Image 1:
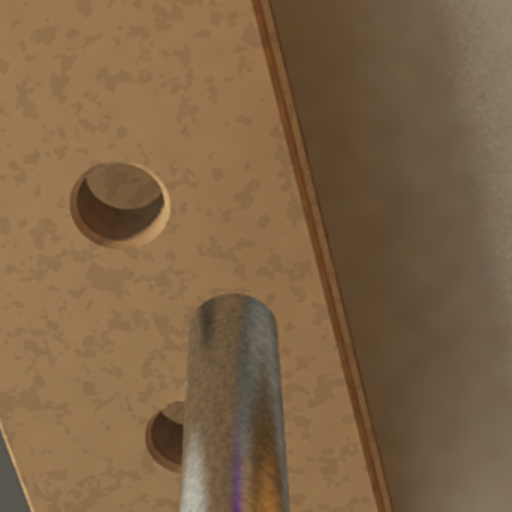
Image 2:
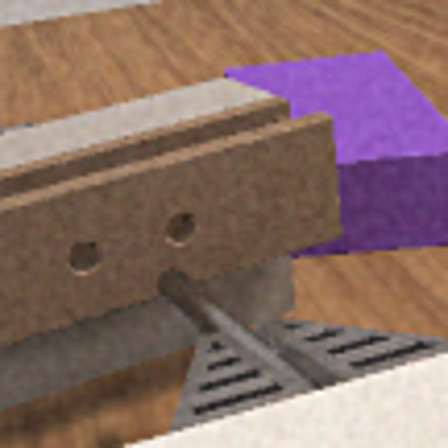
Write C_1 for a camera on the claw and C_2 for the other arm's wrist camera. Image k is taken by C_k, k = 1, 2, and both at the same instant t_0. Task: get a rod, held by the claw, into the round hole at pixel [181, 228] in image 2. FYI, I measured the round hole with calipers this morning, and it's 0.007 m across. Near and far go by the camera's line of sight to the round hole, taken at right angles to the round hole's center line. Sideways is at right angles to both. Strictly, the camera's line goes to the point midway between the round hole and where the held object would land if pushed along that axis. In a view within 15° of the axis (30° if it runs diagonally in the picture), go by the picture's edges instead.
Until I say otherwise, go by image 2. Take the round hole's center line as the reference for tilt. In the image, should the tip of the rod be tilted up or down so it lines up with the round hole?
down
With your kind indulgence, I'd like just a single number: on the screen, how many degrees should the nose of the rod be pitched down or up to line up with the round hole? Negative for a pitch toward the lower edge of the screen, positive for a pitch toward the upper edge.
-2°
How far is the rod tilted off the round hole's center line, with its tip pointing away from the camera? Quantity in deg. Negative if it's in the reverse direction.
2
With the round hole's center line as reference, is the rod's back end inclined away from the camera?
no
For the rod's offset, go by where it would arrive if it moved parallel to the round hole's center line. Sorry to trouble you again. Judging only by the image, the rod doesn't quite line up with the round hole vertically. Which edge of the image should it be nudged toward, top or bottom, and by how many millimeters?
Top, 11 mm
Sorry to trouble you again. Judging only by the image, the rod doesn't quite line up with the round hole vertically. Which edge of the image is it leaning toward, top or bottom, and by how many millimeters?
Bottom, 11 mm
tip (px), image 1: (233, 330)
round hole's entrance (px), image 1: (119, 205)
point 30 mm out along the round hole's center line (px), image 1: (61, 503)
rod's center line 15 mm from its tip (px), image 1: (234, 495)
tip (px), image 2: (171, 282)
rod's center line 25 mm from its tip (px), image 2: (229, 333)
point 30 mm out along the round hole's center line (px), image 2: (257, 280)
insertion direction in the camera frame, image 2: [-0.33, -0.20, 0.92]
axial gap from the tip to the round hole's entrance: 8 mm
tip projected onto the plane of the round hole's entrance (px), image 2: (153, 268)
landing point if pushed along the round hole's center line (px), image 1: (233, 269)
